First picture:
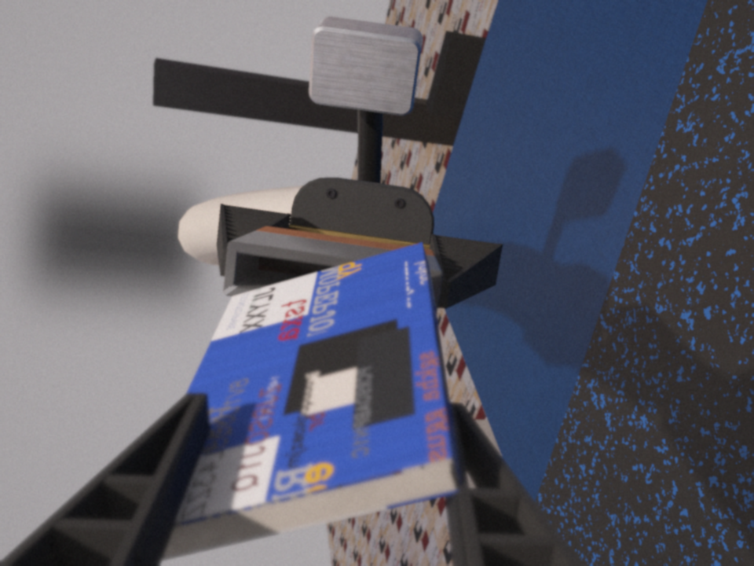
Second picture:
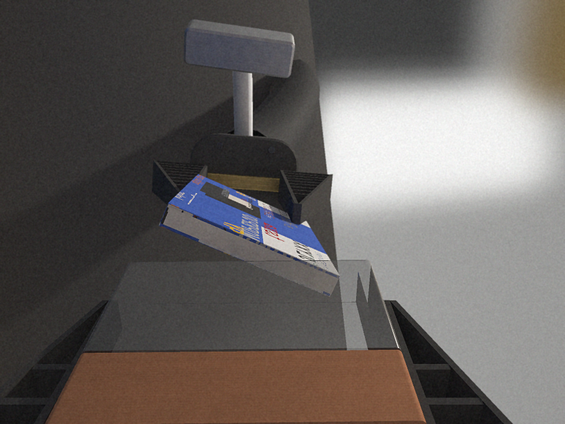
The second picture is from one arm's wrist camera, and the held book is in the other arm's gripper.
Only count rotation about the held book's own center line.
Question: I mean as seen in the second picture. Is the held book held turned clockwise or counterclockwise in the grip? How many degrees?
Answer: 19 degrees clockwise
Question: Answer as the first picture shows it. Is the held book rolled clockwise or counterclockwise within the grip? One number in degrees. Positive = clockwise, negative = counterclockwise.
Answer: -19
